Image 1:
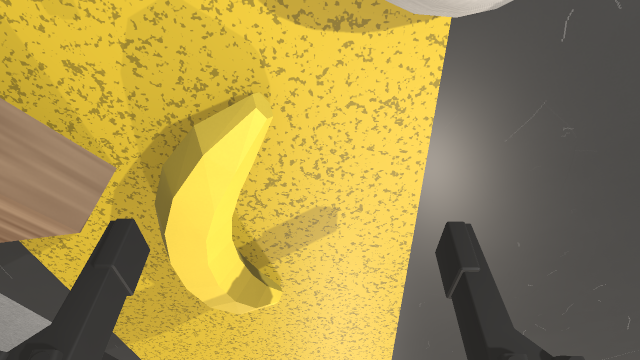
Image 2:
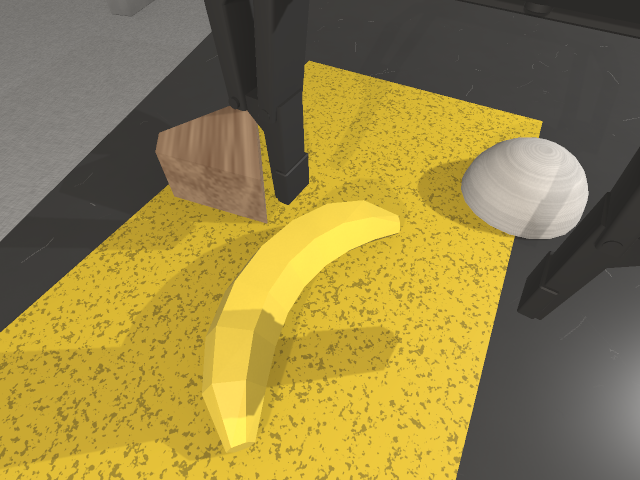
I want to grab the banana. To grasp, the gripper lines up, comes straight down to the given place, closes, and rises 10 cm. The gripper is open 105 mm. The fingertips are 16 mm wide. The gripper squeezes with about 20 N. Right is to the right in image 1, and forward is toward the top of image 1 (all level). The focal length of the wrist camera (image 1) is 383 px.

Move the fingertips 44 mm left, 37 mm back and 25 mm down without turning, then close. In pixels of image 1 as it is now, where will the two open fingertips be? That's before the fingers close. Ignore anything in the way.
(92, 239) and (316, 241)

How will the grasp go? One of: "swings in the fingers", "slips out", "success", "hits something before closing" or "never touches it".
success
